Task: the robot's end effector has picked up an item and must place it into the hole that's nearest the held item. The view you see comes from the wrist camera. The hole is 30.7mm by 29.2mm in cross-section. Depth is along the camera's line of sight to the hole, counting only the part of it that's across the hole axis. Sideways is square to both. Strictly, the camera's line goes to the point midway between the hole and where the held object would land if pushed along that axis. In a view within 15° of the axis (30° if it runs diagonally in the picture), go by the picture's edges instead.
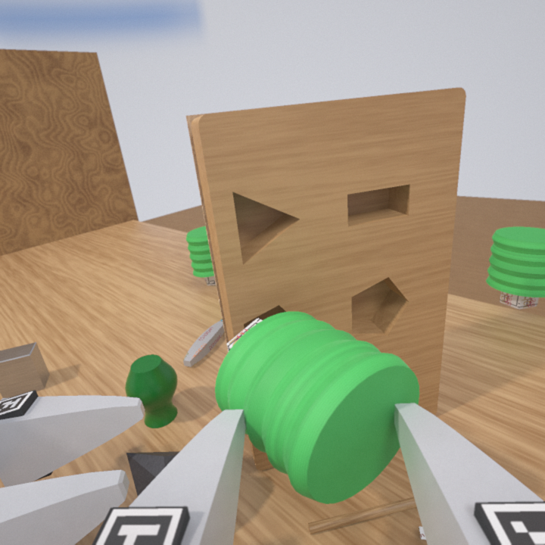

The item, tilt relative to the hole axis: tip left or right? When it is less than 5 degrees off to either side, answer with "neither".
Left
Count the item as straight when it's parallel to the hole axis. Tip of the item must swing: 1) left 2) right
2
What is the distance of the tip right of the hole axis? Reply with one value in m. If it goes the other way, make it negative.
-0.0114
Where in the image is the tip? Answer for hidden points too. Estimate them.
[252, 349]
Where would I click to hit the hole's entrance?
[272, 334]
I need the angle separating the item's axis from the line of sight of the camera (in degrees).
42
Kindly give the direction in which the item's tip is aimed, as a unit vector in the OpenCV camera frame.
[-0.59, -0.22, 0.78]
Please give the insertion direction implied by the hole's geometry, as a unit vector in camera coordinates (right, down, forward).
[-0.26, -0.35, 0.90]
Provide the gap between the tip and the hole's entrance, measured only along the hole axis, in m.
0.0088
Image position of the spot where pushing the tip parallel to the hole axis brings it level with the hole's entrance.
[248, 339]
